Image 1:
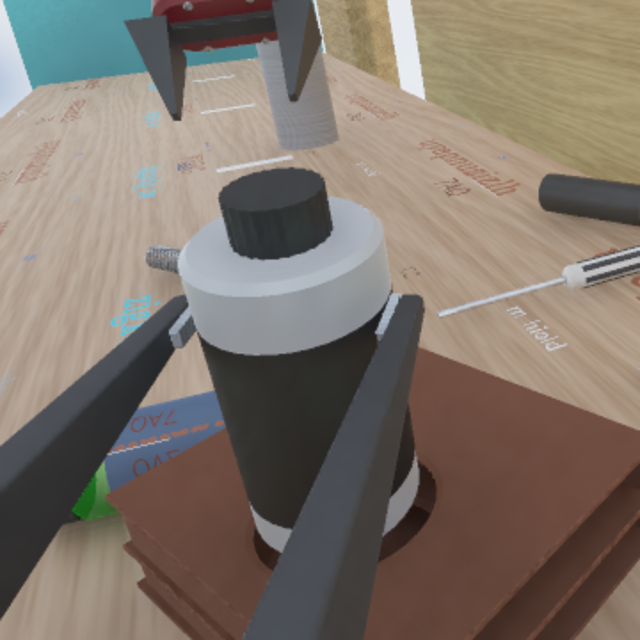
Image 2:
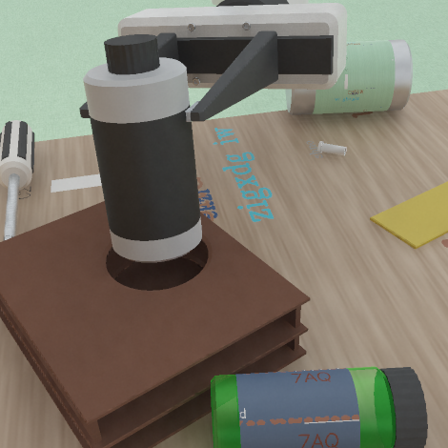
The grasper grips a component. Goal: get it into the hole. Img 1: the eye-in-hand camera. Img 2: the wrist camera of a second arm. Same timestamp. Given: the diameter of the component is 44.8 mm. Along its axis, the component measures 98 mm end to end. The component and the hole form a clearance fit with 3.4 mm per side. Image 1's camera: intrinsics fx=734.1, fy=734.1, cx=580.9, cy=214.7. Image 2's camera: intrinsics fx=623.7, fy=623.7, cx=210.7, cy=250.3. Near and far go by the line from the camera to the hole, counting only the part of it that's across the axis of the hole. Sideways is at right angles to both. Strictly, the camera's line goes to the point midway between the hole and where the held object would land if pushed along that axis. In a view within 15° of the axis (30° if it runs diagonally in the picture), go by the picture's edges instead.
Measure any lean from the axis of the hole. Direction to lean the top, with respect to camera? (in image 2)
Toward the camera.
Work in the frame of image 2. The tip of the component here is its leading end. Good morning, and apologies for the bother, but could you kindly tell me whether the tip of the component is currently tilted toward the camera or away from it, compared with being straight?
Toward
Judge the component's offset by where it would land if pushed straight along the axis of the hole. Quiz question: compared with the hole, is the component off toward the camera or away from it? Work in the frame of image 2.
Away from it
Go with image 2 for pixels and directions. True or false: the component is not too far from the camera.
False
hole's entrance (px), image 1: (347, 505)
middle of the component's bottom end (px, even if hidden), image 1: (340, 494)
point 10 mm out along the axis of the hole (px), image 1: (340, 477)
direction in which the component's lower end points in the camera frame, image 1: [0.00, 0.88, 0.47]
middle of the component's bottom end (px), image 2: (157, 241)
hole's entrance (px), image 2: (156, 254)
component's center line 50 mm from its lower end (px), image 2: (144, 146)
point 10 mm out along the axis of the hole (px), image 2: (154, 238)
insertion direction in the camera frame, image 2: [0.05, 0.79, 0.62]
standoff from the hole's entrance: 6 mm
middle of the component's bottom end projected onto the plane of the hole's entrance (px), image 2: (159, 251)
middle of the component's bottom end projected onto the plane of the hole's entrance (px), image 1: (344, 511)
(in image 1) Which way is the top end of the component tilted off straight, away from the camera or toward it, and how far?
Toward the camera, 9 degrees
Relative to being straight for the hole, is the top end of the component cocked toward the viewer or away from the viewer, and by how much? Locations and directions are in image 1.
Toward the viewer, 9°
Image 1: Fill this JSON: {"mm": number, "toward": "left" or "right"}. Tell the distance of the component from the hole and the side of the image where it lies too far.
{"mm": 1, "toward": "left"}
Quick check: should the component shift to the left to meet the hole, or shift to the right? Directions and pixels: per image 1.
It should shift to the right.
